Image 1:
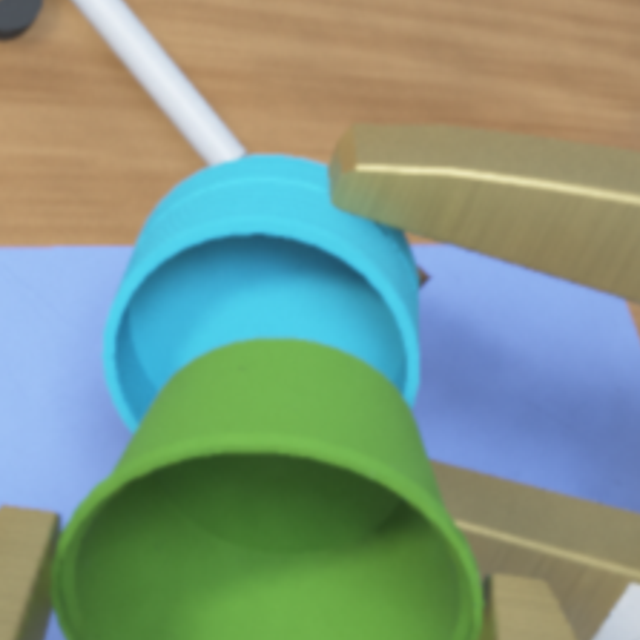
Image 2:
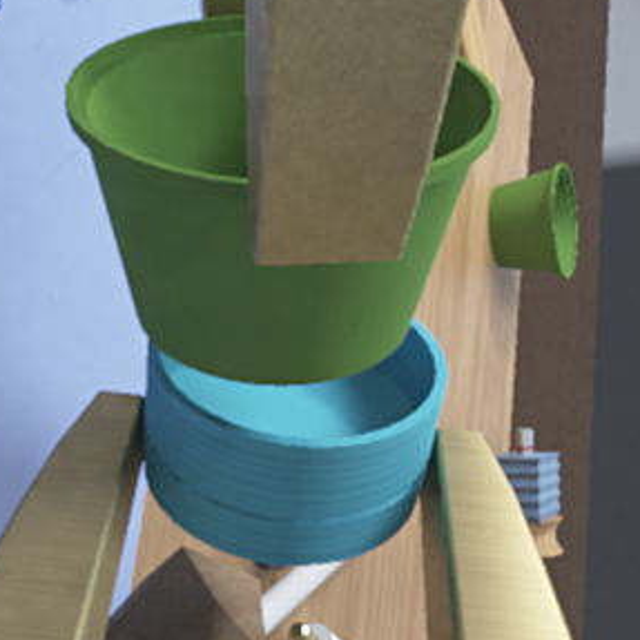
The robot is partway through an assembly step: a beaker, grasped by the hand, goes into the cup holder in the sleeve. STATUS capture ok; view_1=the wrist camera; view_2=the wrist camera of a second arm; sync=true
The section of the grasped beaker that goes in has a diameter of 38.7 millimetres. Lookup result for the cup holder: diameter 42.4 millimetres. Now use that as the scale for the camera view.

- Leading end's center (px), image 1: (281, 452)
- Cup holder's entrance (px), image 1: (259, 369)
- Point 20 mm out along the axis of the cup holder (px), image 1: (244, 447)
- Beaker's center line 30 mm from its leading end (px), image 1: (264, 606)
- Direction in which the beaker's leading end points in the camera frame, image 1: [0.09, -0.65, 0.75]
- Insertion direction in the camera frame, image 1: [0.11, -0.60, 0.80]
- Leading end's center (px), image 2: (273, 301)
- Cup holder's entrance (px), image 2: (298, 350)
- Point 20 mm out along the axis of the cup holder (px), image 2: (314, 233)
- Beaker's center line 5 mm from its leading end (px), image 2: (274, 271)
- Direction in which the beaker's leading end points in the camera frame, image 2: [-0.03, 0.78, 0.62]
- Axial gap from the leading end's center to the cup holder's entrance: 11.7 mm
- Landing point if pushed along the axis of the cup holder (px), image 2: (265, 369)
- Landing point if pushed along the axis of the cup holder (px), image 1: (288, 407)

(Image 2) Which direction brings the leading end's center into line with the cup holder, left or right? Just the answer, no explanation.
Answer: Right

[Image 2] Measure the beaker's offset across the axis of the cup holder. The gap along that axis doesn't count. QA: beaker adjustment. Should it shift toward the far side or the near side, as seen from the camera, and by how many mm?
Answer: Far side, 6.2 mm

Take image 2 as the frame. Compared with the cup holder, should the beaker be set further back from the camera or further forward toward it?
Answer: Further back

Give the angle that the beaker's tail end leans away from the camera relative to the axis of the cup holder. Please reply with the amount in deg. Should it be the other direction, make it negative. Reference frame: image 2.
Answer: -2.2

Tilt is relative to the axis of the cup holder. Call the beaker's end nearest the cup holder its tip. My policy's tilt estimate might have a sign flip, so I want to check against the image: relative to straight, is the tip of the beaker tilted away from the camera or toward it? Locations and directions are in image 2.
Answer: The tip is tilted away from the camera.

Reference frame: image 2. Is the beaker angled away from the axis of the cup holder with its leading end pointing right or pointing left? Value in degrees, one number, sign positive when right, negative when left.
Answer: 3.7

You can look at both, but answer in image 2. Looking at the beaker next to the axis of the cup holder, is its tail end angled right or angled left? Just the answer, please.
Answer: Left

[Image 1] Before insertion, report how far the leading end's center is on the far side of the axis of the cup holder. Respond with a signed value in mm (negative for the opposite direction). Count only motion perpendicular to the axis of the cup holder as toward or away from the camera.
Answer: 5.7

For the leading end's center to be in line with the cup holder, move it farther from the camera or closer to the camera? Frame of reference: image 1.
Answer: Closer
